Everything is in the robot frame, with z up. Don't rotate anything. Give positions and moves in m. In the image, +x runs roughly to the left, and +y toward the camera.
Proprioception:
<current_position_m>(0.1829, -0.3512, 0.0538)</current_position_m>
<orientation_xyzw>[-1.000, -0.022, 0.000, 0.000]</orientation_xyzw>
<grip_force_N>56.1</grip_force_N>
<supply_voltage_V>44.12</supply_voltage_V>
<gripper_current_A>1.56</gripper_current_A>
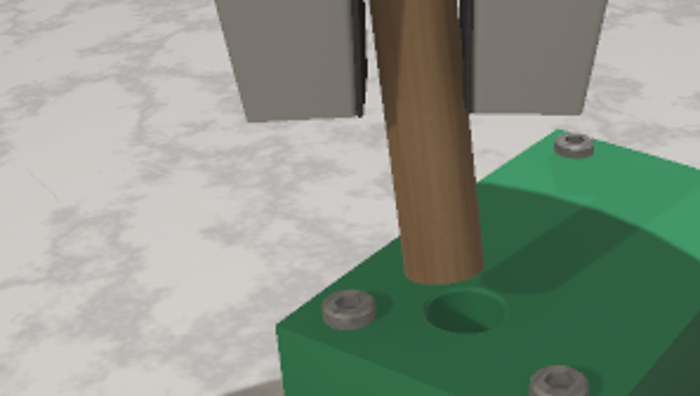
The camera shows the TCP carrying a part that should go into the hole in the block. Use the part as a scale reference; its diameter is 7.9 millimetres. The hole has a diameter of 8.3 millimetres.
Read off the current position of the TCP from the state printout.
(0.1829, -0.3512, 0.0538)

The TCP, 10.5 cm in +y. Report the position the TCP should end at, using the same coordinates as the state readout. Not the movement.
(0.1829, -0.2462, 0.0538)
